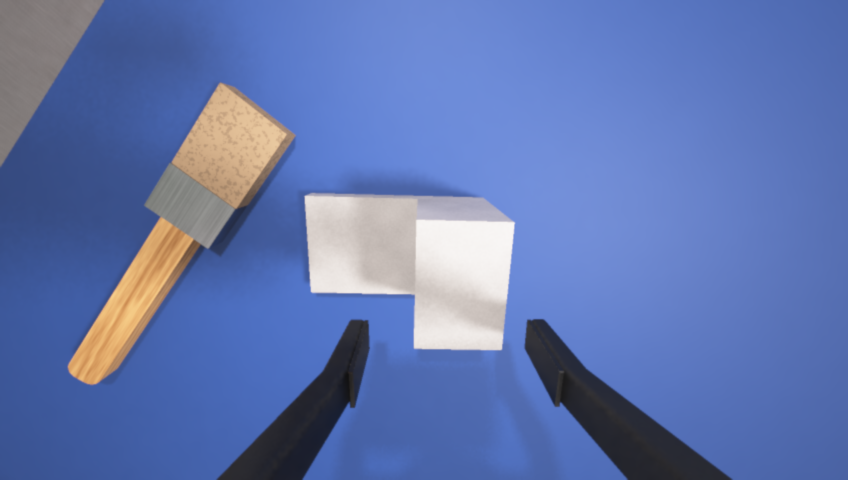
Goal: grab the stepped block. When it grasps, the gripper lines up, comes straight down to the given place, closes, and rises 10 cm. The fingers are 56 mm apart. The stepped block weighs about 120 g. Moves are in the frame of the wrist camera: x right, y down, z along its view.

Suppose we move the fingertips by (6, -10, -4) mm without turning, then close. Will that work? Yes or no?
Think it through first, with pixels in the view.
Open fingertips: (384, 308) and (545, 308)
Their height above the table: 70 mm
Way in: clear.
Between the pads: nothing. They close 9 mm short of it.
Answer: No
